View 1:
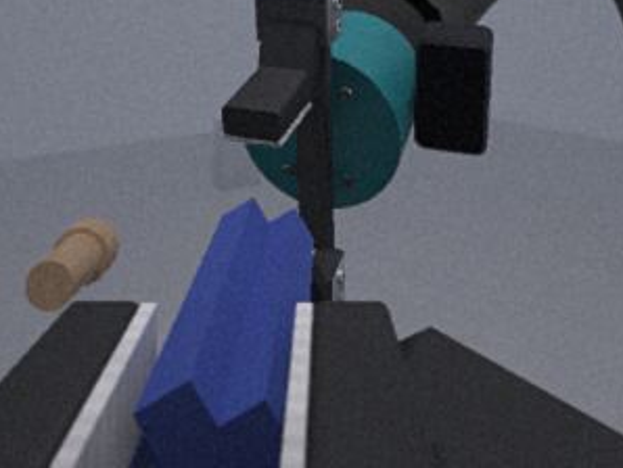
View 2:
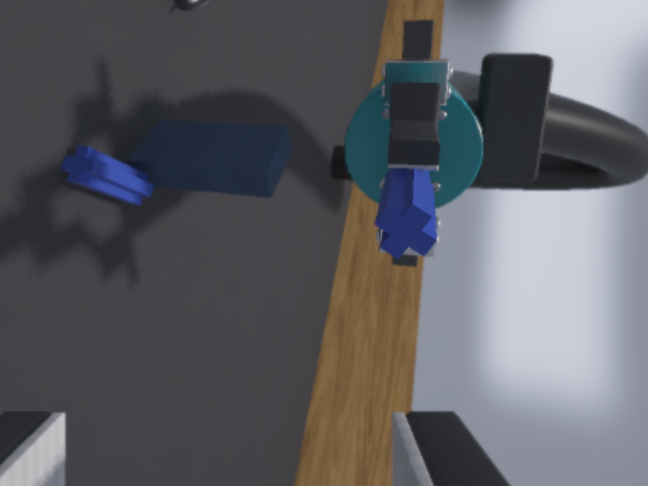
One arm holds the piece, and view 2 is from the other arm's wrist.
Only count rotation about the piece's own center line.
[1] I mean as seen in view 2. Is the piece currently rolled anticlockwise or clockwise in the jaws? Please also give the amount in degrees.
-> clockwise, 31°

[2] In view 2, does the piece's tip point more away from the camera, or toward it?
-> toward

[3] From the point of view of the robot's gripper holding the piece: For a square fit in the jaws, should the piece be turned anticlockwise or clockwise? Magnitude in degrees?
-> clockwise, 31°

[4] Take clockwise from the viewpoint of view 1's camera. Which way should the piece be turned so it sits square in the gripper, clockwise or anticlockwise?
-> clockwise
